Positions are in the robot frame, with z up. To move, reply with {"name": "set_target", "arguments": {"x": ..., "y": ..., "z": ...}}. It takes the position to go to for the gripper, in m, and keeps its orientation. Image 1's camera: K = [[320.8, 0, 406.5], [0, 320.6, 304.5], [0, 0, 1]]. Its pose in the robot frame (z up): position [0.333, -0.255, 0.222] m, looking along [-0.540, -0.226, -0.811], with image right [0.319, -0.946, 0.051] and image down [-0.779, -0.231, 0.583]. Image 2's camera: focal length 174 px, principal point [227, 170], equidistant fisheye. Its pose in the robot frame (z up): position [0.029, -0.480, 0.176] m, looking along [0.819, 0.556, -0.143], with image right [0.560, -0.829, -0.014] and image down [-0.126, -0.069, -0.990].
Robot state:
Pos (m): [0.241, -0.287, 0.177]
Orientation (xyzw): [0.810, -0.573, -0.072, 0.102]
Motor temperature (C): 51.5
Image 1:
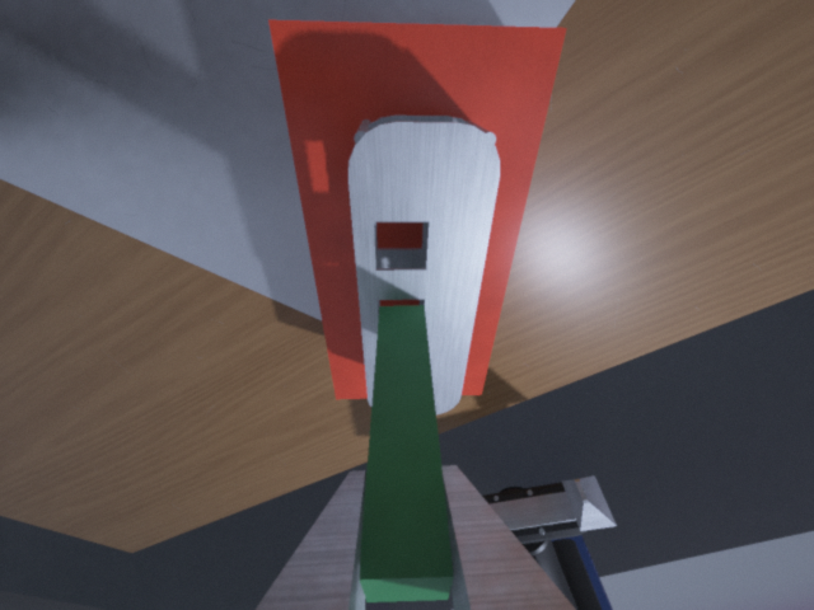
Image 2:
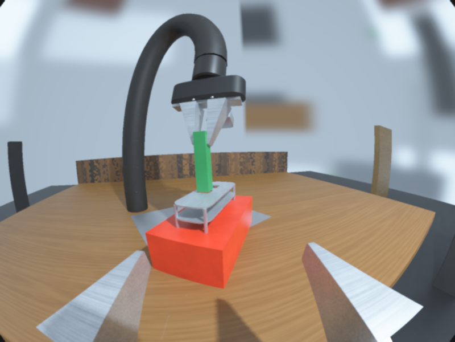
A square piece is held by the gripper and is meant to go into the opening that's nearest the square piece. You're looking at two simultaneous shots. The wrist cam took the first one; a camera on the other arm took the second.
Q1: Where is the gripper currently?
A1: [0.241, -0.287, 0.177]
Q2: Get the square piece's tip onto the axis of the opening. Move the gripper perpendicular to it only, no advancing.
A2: {"name": "set_target", "arguments": {"x": 0.242, "y": -0.286, "z": 0.177}}
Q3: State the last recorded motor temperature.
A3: 51.5 C
